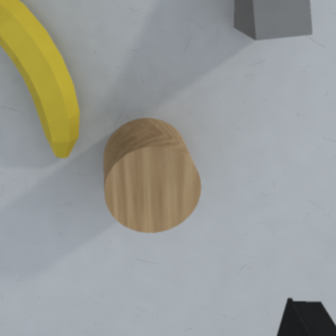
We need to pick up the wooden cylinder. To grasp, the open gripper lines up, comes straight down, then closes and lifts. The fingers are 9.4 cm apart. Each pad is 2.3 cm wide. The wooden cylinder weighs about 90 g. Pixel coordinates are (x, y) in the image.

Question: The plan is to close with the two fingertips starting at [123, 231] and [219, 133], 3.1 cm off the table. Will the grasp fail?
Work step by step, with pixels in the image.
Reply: Way in: clear.
The fingers overlap it by 2.2 cm from their tips.
Width at the pads: 5.9 cm
Once gripped, the pads press on it about 10° from head-on.
Weight: about 90 g
Center of mass: [148, 173], 1.5 cm horizontally from the middle of where it's gripped
The pads can hold that.
Answer: No.
